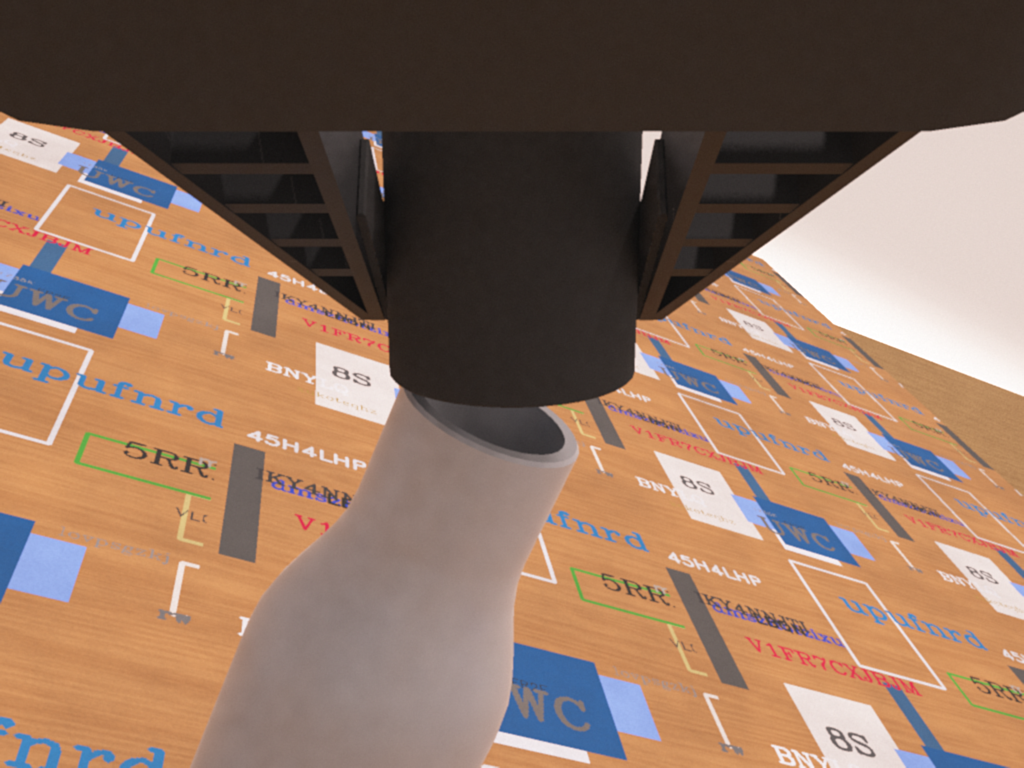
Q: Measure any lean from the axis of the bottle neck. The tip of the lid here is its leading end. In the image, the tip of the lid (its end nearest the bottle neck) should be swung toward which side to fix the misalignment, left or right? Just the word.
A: left
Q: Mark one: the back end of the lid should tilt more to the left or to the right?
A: right
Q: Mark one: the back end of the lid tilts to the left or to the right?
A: left
